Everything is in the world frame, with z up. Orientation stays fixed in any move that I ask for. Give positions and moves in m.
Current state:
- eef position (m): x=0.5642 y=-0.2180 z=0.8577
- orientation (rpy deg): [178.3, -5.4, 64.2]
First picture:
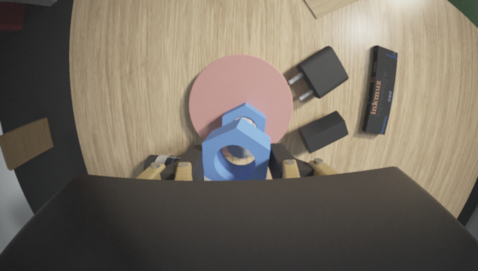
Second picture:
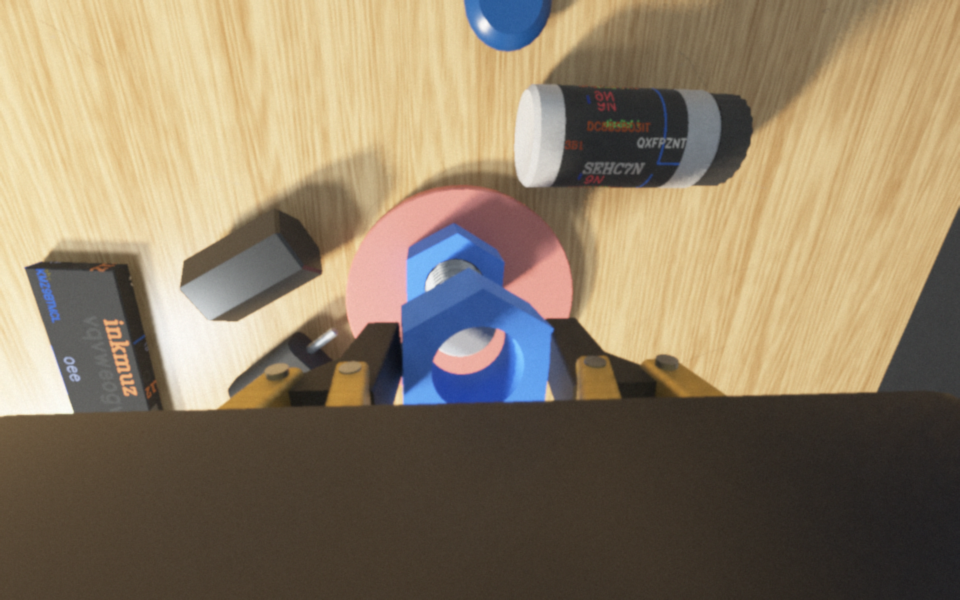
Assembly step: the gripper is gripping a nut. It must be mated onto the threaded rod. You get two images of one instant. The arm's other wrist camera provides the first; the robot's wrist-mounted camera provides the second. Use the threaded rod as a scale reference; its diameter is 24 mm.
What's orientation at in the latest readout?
[178.3, -5.4, 64.2]
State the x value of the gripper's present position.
0.5642
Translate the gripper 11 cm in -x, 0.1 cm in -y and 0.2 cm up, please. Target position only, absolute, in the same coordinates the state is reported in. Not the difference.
x=0.4542 y=-0.2190 z=0.8597
